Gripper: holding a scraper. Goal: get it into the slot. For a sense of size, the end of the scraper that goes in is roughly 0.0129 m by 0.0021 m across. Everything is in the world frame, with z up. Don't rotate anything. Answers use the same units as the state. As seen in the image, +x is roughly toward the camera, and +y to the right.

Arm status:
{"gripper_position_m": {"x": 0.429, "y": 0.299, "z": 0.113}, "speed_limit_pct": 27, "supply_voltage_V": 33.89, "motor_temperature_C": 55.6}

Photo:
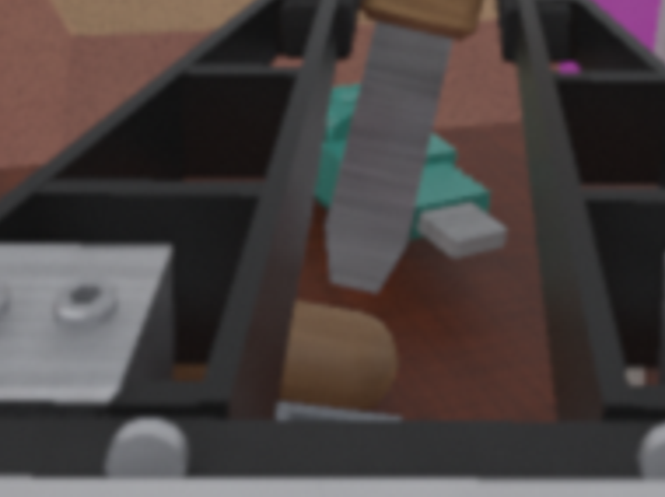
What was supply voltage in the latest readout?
33.89 V
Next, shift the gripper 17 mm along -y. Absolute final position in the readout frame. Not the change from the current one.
{"x": 0.429, "y": 0.282, "z": 0.113}
